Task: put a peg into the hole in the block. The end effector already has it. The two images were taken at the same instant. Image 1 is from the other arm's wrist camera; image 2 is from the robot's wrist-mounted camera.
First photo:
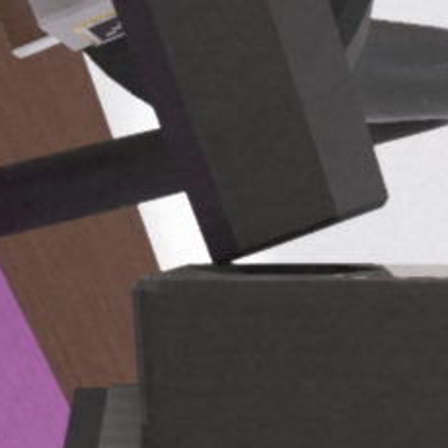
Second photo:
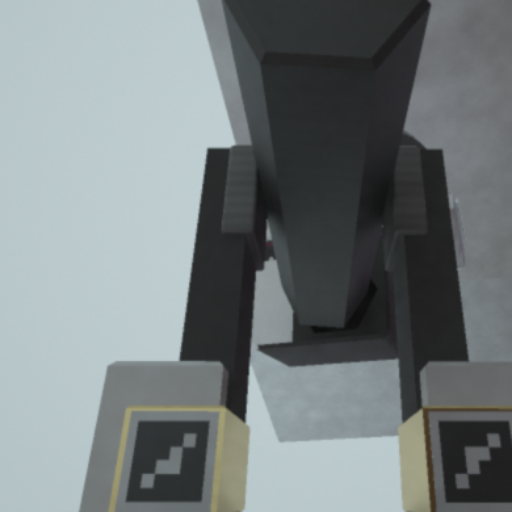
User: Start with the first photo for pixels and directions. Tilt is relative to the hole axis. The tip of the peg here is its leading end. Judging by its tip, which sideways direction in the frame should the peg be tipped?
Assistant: Left

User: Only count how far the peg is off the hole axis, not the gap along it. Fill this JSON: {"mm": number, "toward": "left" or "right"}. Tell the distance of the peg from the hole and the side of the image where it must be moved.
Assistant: {"mm": 2.6, "toward": "left"}

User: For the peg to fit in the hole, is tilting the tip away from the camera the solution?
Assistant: Yes

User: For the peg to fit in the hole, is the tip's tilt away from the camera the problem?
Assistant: No

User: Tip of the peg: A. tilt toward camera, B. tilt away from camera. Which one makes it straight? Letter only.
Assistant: B
